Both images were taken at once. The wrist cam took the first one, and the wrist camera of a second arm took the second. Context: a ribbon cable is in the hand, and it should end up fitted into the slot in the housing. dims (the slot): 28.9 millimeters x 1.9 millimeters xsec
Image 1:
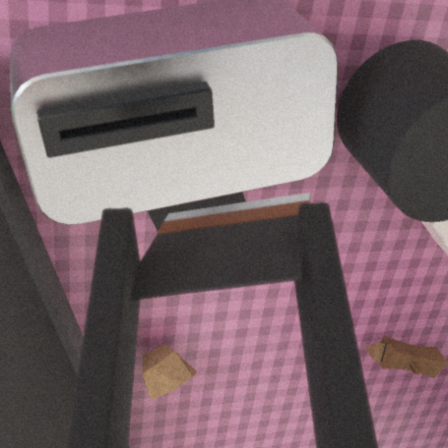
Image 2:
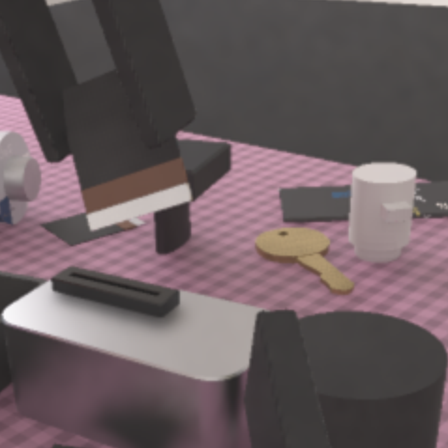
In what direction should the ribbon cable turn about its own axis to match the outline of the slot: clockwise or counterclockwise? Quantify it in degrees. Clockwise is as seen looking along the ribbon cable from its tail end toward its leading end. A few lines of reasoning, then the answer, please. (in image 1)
Across its leading end, its midline runs from (169, 216) to (309, 195)
Matched to the slot, that would run from (168, 206) to (310, 205)
So it's rolled about 8° counterclockwise
=> clockwise, 8°
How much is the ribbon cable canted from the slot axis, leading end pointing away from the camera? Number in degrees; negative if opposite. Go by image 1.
21
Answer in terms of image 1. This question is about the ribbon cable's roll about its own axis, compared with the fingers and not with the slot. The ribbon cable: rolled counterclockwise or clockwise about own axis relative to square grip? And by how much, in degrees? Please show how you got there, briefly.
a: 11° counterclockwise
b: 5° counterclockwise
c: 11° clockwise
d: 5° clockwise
Across its leading end, its midline runs from (169, 216) to (309, 195)
Square in the fingers, that would run from (167, 203) to (310, 208)
So it's rolled about 11° counterclockwise
=> a
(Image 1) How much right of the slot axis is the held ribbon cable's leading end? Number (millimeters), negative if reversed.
13.2
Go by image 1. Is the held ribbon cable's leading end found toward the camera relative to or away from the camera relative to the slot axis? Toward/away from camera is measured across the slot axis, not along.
away
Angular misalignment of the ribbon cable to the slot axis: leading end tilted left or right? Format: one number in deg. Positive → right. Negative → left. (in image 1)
18
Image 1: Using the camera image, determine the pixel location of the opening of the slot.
(130, 123)
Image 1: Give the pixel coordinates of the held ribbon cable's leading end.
(238, 206)
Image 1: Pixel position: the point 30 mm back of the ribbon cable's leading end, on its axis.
(211, 276)
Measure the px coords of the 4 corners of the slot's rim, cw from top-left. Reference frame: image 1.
(60, 131), (196, 108), (197, 116), (61, 140)
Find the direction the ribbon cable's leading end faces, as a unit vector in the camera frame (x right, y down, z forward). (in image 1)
[0.15, -0.41, 0.90]
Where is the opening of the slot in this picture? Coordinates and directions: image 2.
(113, 283)
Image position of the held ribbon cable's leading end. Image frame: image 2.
(140, 215)
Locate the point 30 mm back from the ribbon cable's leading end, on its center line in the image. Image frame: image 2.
(108, 92)
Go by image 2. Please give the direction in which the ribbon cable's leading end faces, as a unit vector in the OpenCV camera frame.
[0.25, 0.96, 0.09]
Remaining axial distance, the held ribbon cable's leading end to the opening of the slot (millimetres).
25.0 mm
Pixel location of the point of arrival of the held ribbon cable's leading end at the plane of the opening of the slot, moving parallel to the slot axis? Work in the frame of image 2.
(146, 308)
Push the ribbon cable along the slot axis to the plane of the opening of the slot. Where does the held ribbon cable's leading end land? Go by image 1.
(206, 145)
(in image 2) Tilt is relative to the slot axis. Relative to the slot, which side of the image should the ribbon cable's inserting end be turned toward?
Left
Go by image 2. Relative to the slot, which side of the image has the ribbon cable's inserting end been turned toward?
Right
